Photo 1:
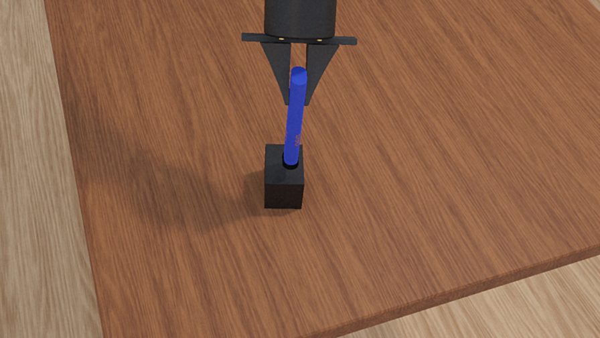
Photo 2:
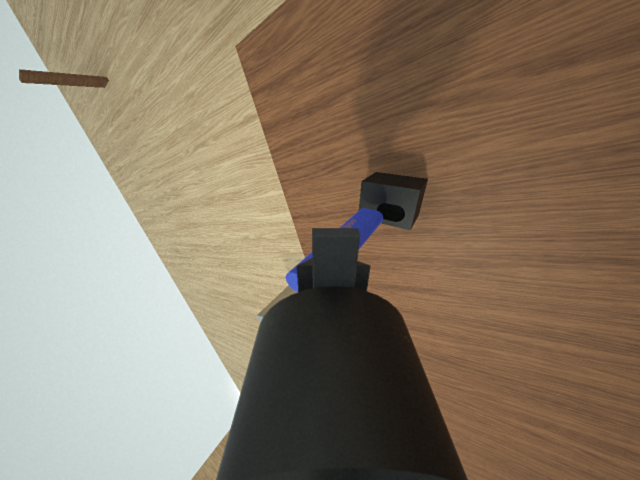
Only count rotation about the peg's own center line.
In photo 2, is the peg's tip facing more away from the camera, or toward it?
Away
